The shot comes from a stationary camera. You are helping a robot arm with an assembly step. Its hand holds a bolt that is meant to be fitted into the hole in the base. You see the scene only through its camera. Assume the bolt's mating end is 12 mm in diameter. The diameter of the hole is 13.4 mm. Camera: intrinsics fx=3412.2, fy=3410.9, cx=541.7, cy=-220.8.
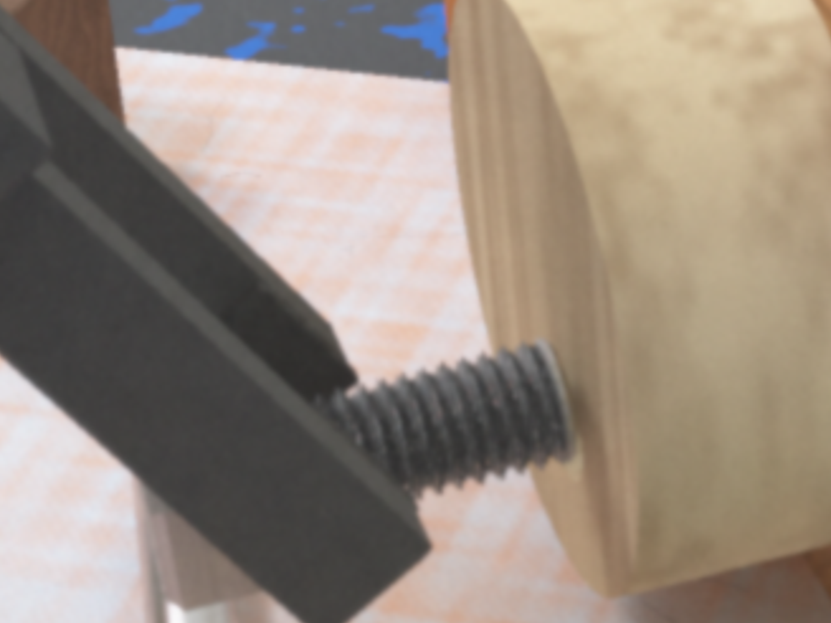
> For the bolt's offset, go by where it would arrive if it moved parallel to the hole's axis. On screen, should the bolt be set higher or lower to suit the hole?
lower
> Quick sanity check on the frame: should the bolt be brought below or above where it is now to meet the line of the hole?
Below
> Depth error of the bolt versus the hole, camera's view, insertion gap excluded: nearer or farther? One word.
nearer
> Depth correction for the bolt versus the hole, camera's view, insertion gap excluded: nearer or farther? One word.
farther
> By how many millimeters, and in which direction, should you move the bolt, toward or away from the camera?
10.0 mm away from the camera
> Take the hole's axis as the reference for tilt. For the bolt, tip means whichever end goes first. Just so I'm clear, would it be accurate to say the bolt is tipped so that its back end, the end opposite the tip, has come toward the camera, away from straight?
No
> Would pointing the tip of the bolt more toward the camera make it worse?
Yes
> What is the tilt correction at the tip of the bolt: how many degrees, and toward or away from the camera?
3.5° away from the camera
